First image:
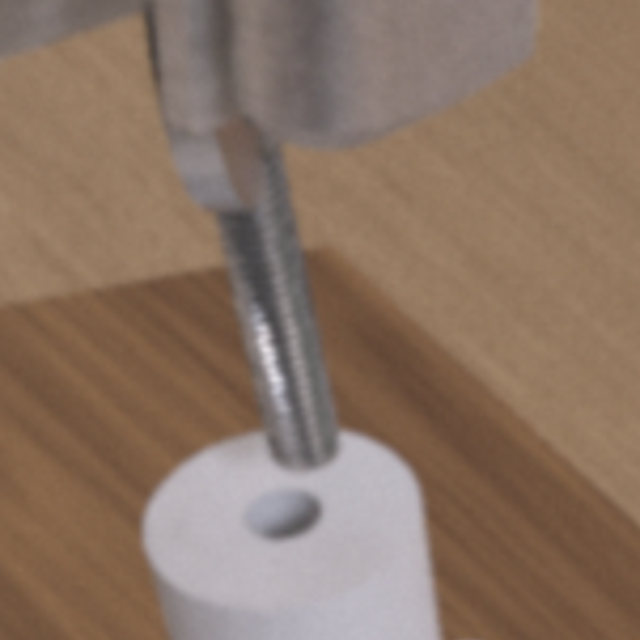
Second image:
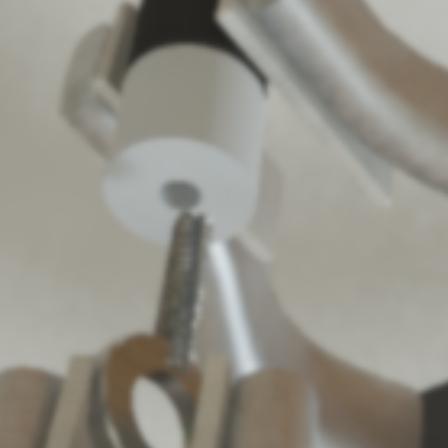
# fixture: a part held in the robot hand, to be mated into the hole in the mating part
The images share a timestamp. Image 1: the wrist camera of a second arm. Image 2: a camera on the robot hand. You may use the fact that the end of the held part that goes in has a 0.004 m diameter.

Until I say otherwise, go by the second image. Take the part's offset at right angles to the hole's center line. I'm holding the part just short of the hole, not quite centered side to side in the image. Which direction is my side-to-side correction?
Leftward.
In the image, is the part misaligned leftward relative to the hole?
No
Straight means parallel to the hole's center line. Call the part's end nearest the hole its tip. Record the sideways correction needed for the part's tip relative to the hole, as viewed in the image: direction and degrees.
Left, 2°
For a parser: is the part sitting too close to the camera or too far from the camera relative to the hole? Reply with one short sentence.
It is too close to the camera.
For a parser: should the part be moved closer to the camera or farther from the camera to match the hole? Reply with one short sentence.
It should be moved farther from the camera.
